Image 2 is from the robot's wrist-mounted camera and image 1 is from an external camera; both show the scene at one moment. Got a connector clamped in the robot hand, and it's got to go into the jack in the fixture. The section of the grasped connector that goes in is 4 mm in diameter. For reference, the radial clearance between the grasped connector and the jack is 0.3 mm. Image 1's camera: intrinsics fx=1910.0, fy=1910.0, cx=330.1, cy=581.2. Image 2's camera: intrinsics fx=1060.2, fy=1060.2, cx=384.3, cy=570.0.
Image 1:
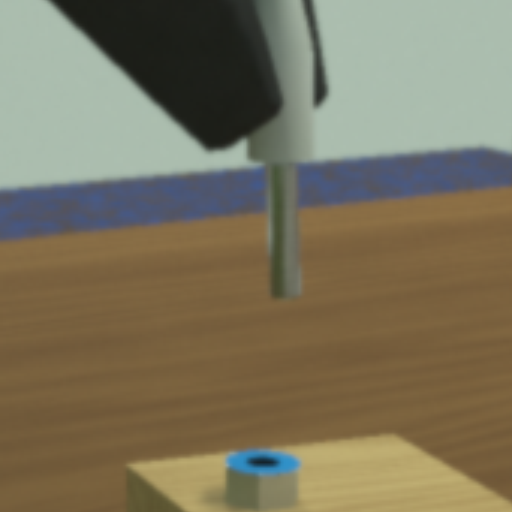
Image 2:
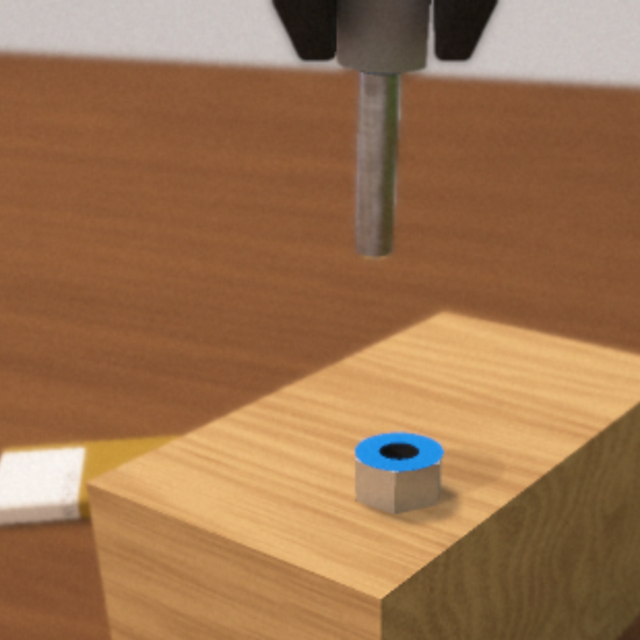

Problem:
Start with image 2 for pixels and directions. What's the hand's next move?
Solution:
Swing the connector's upper end 2° to the left and 3° away from the viewer, pivoting on its lower end. Move the connector 3 mm to the right and 1 mm toward the viewer. Then push it straight in.
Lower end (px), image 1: (285,298)
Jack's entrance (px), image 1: (263,462)
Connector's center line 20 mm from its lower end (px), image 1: (280,141)
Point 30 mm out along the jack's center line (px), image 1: (271,236)
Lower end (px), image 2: (373,255)
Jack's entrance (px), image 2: (399,451)
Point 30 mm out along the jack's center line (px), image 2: (401,171)
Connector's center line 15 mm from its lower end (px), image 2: (379,98)
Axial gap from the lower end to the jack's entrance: 22 mm
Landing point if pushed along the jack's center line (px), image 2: (374,447)
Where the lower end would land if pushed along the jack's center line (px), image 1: (279,458)
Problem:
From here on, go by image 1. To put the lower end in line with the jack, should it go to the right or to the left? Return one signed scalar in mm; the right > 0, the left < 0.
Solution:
-2
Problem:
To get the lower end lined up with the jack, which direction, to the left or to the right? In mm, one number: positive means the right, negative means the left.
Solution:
-2
